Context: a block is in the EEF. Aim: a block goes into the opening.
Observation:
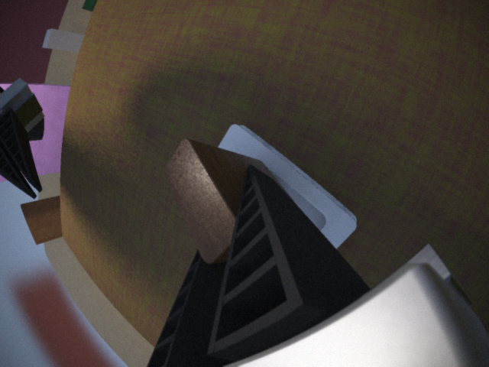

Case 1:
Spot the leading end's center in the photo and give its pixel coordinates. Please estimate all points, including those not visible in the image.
(270, 202)
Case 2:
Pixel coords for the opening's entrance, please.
(281, 205)
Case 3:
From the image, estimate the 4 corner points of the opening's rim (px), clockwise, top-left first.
(258, 160), (330, 220), (302, 249), (236, 192)
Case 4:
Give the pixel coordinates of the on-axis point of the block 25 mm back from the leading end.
(242, 199)
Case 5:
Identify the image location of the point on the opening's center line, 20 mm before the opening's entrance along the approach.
(270, 214)
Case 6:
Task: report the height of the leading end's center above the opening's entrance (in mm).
11.3
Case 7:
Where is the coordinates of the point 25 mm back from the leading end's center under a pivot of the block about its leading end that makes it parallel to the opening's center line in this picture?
(252, 213)
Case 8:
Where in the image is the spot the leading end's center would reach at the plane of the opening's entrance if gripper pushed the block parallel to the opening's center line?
(276, 198)
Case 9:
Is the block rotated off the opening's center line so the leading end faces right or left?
right
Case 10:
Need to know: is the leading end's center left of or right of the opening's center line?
left
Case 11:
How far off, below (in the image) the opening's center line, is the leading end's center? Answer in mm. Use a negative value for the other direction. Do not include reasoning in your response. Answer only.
-4.7
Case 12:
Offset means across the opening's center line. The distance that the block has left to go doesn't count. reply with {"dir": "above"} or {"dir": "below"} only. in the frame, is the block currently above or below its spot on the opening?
{"dir": "above"}
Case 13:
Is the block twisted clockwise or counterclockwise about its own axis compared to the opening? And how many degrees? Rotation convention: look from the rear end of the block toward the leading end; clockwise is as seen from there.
4 deg clockwise
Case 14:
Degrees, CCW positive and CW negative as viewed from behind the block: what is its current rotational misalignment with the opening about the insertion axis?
-4°
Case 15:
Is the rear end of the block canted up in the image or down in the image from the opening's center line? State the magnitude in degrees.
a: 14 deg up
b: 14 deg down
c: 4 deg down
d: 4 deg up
a
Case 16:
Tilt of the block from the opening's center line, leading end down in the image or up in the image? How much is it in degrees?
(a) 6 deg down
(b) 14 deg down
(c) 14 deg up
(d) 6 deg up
b
